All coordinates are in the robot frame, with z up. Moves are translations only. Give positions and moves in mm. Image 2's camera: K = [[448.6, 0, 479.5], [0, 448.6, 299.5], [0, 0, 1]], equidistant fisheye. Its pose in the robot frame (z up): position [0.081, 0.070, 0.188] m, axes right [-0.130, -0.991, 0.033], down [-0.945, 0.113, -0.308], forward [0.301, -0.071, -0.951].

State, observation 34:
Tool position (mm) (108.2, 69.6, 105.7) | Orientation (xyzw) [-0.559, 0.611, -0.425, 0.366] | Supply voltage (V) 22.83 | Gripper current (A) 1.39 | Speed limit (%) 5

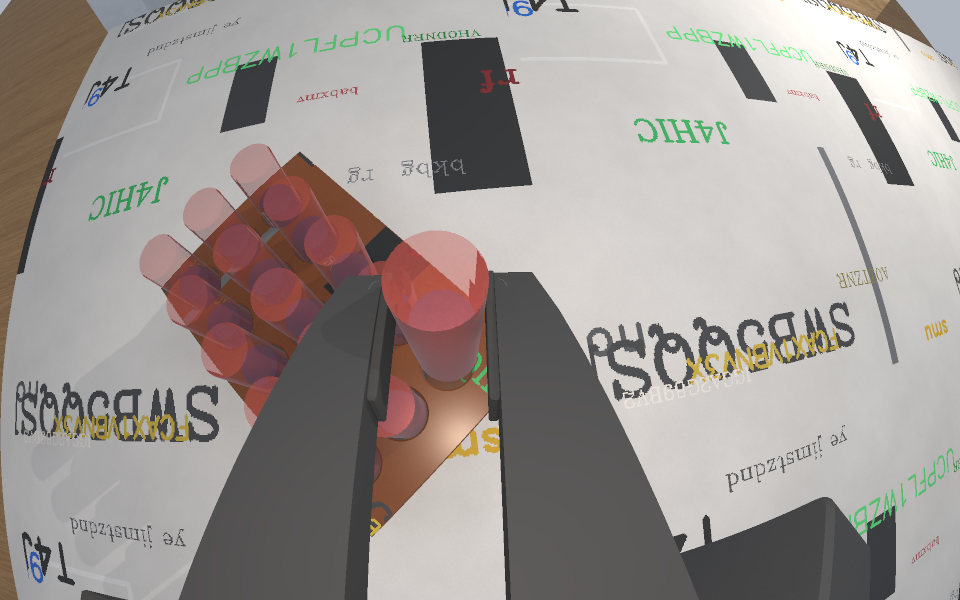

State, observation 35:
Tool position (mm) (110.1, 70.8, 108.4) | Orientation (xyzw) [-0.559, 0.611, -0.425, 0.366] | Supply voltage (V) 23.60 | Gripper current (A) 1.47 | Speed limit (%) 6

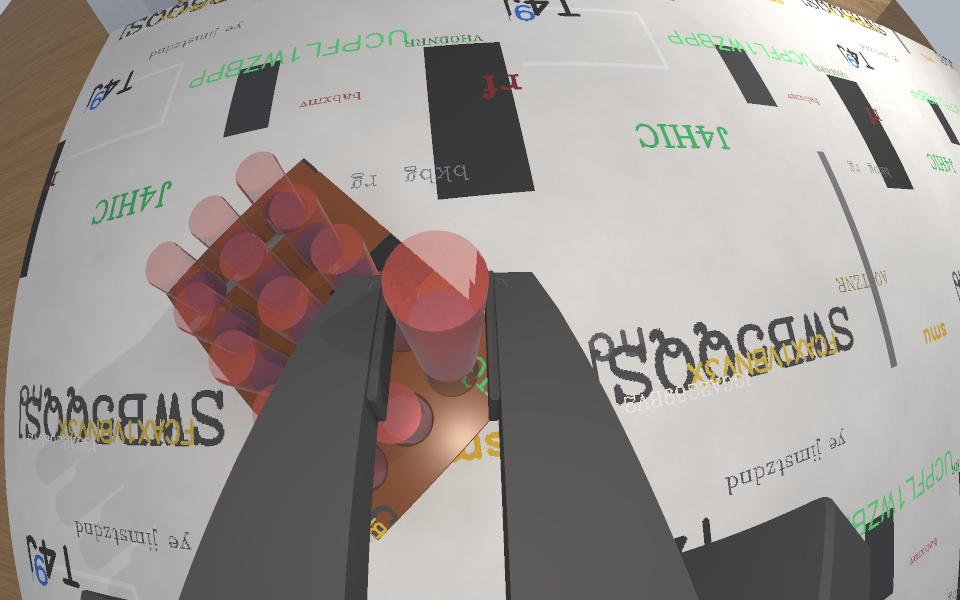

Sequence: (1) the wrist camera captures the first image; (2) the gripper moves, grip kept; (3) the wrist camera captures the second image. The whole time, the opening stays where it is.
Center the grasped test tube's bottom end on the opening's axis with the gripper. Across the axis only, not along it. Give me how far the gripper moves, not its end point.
(-0.2, -0.2, 0.0)

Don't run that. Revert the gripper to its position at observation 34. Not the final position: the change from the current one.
(-1.9, -1.2, -2.7)
